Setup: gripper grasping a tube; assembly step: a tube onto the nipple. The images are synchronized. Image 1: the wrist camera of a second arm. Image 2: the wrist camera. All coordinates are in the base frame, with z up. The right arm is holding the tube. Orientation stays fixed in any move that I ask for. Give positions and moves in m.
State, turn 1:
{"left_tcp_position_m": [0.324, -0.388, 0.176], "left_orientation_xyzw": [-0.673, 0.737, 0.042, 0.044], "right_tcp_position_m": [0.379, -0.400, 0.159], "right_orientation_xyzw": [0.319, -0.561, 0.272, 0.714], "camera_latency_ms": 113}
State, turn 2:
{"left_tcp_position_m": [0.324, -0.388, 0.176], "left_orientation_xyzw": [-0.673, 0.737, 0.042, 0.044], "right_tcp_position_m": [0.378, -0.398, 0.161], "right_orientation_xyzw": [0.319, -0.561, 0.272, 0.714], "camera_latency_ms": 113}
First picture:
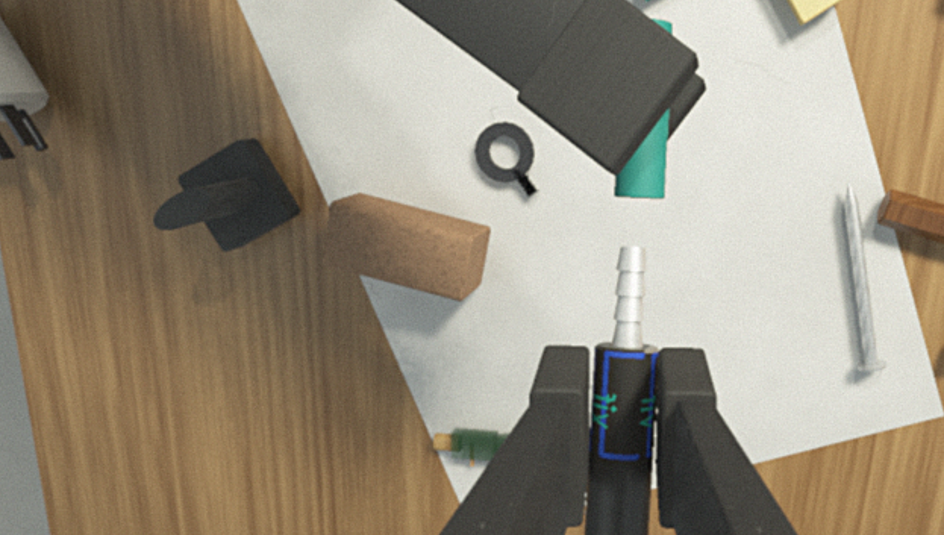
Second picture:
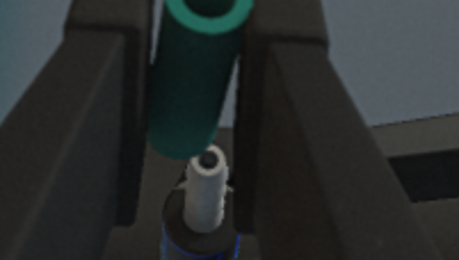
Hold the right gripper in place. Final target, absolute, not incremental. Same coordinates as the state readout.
[0.378, -0.398, 0.161]

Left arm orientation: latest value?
[-0.673, 0.737, 0.042, 0.044]
